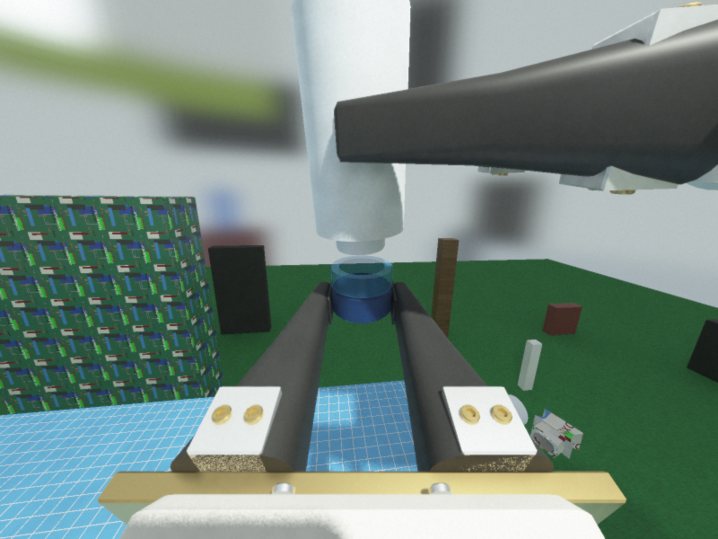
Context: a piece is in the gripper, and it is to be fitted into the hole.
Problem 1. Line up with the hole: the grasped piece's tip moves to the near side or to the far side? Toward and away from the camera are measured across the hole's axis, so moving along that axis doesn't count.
far side

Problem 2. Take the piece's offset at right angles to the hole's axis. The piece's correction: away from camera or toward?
Away from the camera.

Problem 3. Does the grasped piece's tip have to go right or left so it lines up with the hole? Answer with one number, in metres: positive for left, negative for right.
-0.0005
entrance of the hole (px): (361, 265)
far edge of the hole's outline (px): (361, 258)
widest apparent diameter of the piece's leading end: 46 px
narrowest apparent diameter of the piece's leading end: 15 px
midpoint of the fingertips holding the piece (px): (345, 138)
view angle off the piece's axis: 72°
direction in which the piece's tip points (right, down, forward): [0.04, 0.92, 0.39]
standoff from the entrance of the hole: 0.0111 m
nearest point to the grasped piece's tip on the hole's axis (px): (361, 244)
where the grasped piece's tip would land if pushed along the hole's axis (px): (360, 269)
